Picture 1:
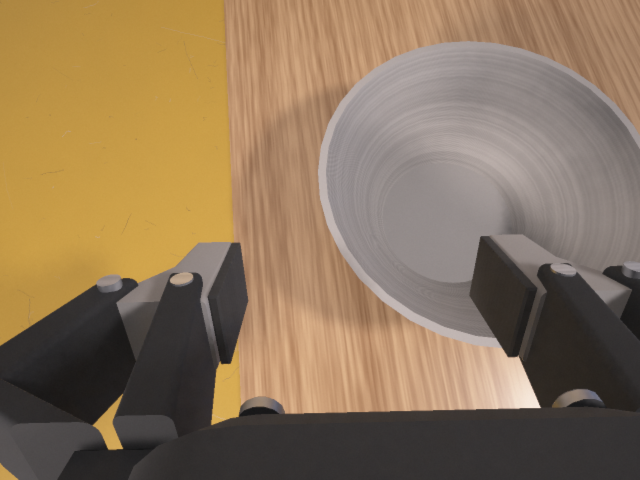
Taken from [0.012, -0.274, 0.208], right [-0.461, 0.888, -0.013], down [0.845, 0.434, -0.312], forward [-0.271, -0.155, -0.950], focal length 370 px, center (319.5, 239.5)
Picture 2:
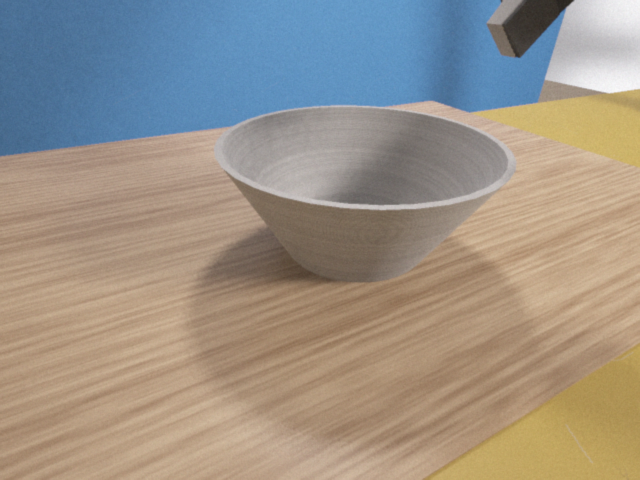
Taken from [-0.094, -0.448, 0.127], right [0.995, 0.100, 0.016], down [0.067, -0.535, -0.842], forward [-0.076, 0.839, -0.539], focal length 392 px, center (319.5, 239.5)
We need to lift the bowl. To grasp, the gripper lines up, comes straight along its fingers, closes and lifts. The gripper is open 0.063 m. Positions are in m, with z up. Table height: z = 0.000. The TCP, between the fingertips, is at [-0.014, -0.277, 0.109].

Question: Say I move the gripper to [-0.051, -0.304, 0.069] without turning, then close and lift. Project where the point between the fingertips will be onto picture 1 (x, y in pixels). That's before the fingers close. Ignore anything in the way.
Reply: [330, 185]

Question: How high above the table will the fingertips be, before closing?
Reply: 0.069 m

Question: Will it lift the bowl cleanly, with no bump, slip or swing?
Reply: No.

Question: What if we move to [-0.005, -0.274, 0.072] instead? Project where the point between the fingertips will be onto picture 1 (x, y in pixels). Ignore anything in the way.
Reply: [345, 319]

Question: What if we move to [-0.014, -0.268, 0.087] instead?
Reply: [378, 297]

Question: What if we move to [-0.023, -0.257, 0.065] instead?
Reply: [406, 299]

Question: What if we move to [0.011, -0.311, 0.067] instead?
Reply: [239, 312]

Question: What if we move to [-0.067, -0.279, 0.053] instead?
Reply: [394, 195]

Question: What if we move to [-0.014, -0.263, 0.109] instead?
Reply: [404, 291]

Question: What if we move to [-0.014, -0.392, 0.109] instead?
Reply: [36, 110]
